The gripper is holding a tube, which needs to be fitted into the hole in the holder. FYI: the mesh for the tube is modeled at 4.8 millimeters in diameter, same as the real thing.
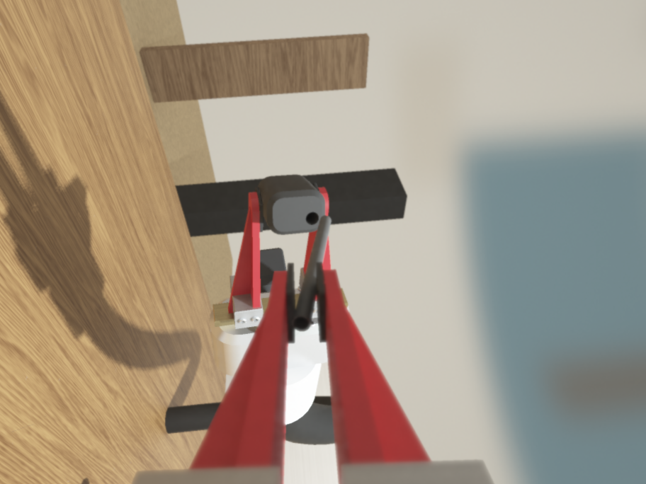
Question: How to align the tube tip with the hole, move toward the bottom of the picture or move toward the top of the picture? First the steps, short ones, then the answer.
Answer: Leading end at (325, 220), hole at (312, 218)
Gap along the axis ≈ 22.6 mm
Pushed straight in, it lands at (312, 205)
Its miss has a component of 13.1 px toward the top of the picture
Scale that way ≈ 1.99 px/mm
Offset = 13.1 / 1.99 = 6.6 mm
Final answer: down
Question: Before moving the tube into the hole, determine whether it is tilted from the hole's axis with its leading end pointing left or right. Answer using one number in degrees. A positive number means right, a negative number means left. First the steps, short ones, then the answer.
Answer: Leading end at (325, 220)
50 mm back along its center line: (313, 272)
If it were straight, that would be at (369, 270)
The difference has a component of 52.9 px left
At about 3.0 px/mm, that's 52.9 / 3.0 = 17.6 mm
Its tail end leans asin(17.6 / 50) = 21° that way, so its leading end points right
Final answer: 21
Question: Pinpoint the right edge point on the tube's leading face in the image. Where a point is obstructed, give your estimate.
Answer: (331, 220)
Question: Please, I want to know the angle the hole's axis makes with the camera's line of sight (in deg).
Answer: 24°
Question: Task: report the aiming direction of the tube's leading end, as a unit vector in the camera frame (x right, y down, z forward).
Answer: [0.11, -0.38, 0.92]
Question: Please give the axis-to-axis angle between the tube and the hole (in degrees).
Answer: 21°
